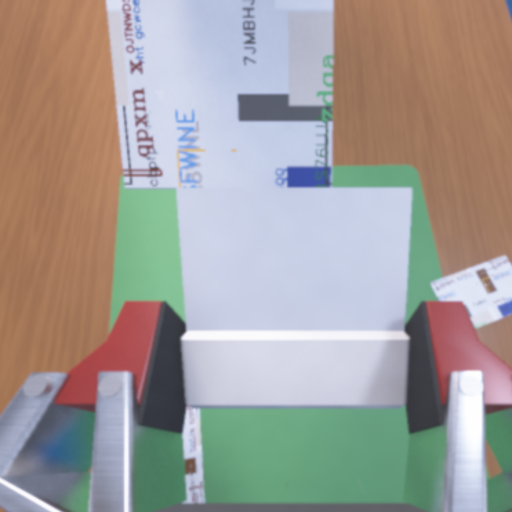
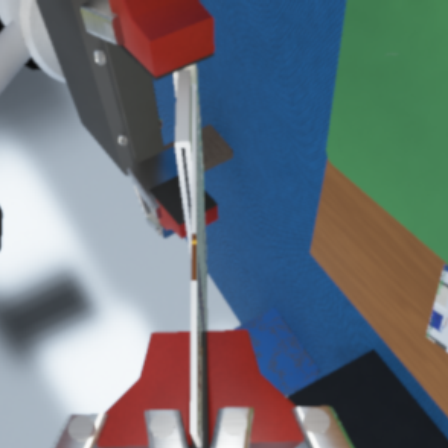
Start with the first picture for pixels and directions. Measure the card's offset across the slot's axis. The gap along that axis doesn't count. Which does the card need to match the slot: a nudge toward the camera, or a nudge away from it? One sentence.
It needs a nudge toward the camera.
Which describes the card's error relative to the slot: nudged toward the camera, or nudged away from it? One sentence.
It's nudged away from the camera.
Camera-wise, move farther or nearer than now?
Nearer
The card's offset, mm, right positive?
-17 mm
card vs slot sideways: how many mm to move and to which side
17 mm, right
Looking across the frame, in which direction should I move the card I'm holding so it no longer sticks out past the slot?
To the right.
